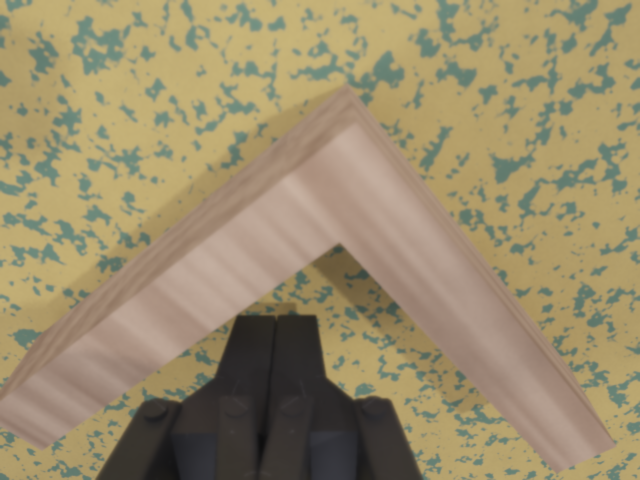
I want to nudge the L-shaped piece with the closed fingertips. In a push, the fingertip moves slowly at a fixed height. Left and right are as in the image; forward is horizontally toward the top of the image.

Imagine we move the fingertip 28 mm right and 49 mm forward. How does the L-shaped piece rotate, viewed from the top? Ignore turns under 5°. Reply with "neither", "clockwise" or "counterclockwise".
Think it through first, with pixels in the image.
The push goes from [278, 347] to [406, 164].
In the image, it goes mostly up.
The center of mass is at [320, 298]. Projected to the push's height, it's at [320, 285].
The push's line passes through the center of mass.
Pushing up, through the center of mass, slides it with almost no turn.
Answer: neither
